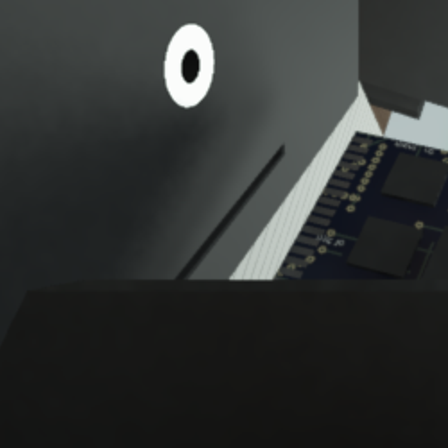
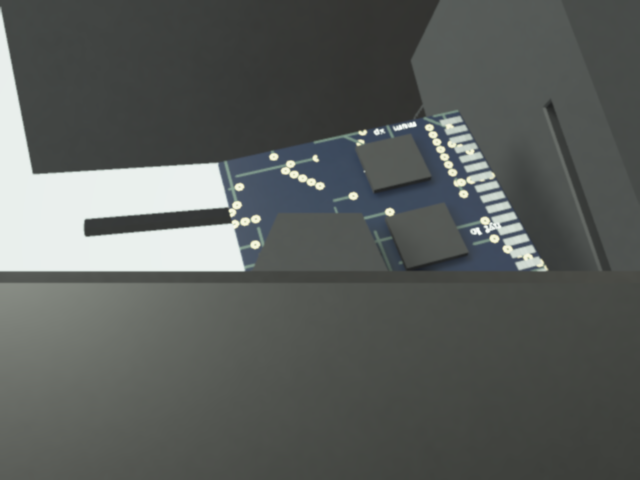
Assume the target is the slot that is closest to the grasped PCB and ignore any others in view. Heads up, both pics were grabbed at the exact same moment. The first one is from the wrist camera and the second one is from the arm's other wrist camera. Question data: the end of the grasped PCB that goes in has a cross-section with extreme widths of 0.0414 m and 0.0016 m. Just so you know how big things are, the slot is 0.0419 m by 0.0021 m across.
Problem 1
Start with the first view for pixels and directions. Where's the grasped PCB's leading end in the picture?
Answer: (305, 223)

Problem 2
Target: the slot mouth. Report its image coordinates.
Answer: (226, 222)

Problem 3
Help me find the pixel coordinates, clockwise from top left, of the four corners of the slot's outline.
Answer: (283, 144), (284, 153), (147, 330), (142, 320)

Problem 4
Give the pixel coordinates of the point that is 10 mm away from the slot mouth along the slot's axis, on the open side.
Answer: (286, 238)

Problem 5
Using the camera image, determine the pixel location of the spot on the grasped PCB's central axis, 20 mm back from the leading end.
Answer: (422, 253)

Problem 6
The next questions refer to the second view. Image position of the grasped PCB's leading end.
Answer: (512, 210)

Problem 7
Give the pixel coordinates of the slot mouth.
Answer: (588, 223)

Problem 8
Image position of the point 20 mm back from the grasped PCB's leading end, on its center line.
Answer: (386, 242)

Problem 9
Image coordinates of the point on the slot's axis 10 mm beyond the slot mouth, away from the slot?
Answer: (529, 231)

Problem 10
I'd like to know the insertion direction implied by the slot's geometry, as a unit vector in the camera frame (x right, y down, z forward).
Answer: [0.97, -0.12, 0.21]

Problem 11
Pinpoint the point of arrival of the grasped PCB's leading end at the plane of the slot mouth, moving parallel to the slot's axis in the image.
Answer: (579, 202)

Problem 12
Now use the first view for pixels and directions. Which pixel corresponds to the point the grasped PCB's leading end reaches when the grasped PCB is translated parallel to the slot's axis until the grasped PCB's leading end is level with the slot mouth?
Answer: (237, 206)

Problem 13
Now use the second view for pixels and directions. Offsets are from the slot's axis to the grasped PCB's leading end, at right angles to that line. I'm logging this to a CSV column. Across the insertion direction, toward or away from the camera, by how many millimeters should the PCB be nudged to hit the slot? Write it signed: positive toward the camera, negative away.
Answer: 1.4

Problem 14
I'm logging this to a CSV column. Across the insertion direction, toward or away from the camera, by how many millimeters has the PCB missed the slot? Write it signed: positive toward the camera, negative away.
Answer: -1.4

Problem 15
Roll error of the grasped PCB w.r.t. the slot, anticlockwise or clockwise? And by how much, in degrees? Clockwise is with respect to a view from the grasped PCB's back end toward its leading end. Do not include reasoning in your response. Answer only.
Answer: Anticlockwise, 14 degrees

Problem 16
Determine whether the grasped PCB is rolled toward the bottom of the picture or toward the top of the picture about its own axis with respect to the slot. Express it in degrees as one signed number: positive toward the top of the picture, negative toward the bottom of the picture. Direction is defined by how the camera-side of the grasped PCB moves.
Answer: 14

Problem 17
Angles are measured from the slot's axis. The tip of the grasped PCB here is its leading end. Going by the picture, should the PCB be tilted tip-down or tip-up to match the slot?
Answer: tip-down

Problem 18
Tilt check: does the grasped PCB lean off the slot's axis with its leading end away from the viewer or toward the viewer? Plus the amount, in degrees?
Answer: Toward, 4 degrees

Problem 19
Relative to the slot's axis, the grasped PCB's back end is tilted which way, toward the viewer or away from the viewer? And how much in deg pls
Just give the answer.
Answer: Away, 4 degrees
